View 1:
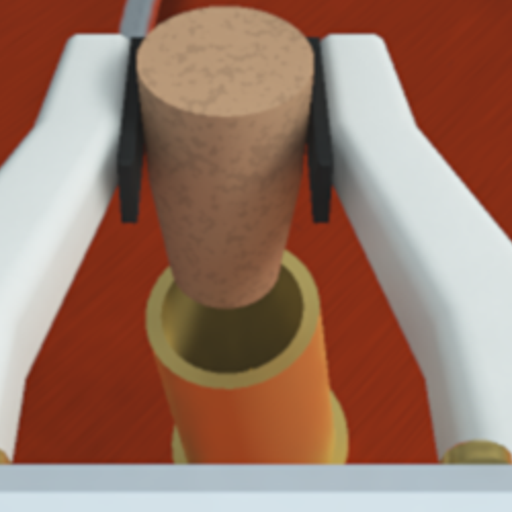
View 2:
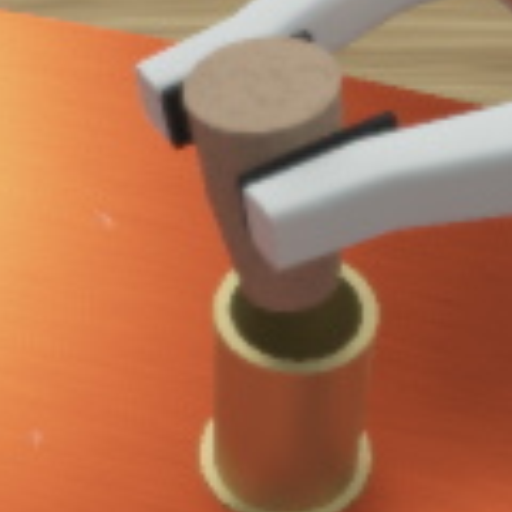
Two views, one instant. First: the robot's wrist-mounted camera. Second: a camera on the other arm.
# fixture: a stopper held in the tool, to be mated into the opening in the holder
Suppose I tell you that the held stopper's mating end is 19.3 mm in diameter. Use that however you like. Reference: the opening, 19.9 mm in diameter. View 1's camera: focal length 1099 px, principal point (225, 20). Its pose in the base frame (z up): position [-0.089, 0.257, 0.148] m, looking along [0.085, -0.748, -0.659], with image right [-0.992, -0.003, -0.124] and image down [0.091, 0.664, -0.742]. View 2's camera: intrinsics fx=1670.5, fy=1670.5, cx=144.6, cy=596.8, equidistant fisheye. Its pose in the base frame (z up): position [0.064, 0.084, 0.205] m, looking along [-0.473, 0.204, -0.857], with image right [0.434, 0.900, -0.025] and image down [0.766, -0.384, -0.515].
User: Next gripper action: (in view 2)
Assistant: Tilt the stopper's top 8° to the right and 3° nearer to the camera, pivoting on its tip. Shift the stopper 1.3 mm to the right and 0.7 mm further from the camera. Then push it straight in.
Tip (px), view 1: (225, 264)
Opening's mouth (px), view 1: (232, 308)
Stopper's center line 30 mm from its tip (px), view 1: (225, 93)
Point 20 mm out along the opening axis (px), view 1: (213, 218)
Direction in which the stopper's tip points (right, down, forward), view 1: [0.00, 0.81, 0.59]
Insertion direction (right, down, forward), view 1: [0.12, 0.74, 0.66]
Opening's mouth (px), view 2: (296, 309)
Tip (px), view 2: (289, 275)
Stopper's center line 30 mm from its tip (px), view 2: (266, 113)
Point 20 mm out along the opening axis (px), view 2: (302, 215)
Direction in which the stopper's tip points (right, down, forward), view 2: [0.16, 0.57, 0.81]
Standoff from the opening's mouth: 8.1 mm
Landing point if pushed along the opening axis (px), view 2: (287, 312)
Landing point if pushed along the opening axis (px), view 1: (232, 299)
